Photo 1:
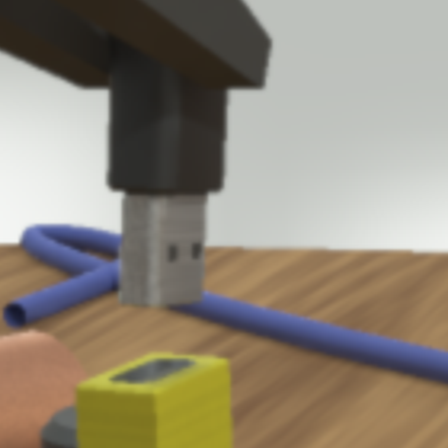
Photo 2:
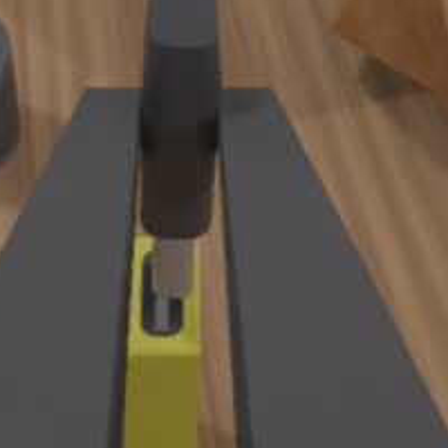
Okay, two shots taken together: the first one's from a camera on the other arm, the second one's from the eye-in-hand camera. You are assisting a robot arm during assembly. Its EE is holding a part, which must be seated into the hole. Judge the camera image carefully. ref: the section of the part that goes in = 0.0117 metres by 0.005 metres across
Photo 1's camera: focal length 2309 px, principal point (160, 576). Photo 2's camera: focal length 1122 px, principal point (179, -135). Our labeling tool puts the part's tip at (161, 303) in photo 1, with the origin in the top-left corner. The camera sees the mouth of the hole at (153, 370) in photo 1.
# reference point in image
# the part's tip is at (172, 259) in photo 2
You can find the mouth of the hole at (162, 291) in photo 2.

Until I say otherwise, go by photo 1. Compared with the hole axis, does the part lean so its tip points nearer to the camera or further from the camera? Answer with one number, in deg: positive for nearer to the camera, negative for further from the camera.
+5

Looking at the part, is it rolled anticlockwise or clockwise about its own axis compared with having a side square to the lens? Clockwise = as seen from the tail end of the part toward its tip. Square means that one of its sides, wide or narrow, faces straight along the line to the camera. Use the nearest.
Clockwise

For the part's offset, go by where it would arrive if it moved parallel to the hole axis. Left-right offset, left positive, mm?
-1.2 mm

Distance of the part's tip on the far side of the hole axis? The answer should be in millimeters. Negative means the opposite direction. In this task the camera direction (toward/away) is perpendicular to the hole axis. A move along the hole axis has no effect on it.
-0.6

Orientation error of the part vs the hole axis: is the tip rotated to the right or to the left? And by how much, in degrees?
5 degrees left

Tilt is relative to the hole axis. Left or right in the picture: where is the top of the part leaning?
Right

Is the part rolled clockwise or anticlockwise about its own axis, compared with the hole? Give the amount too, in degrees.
0 degrees
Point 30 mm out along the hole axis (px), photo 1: (140, 78)
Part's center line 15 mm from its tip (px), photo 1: (167, 155)
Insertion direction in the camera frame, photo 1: [0.04, 0.95, 0.30]
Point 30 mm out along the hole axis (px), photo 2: (161, 143)
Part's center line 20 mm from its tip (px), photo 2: (177, 141)
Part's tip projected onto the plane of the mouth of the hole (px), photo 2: (172, 291)
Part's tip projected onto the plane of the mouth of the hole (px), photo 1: (164, 371)

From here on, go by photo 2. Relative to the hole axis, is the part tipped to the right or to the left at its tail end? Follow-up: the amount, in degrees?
1 degree right
